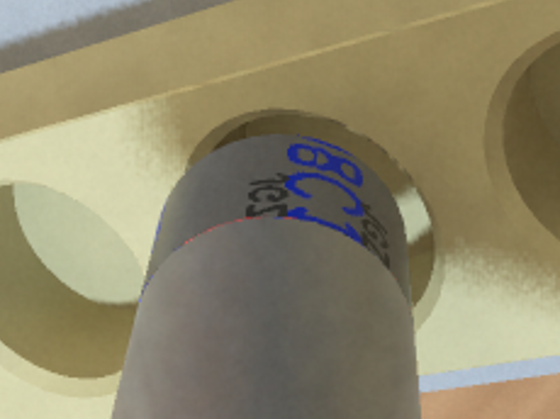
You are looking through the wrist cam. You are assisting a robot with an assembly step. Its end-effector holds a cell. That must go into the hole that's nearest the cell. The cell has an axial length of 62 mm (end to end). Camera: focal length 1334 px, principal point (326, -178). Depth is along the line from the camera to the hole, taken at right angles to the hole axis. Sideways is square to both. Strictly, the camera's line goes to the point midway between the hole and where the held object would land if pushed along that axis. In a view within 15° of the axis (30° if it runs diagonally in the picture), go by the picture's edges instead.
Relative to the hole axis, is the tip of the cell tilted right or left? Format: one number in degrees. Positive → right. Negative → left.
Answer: -15
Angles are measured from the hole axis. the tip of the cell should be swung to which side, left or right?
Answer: right
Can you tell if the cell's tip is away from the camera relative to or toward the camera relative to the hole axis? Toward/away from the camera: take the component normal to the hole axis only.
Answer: toward
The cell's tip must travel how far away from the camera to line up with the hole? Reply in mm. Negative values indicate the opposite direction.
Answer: 4.7
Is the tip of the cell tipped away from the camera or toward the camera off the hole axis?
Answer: away
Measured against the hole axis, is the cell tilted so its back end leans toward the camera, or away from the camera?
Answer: toward
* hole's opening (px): (307, 235)
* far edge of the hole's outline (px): (257, 315)
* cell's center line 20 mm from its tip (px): (274, 342)
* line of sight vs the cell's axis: 33 deg
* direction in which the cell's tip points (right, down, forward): [0.01, -0.26, 0.97]
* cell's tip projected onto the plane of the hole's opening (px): (308, 204)
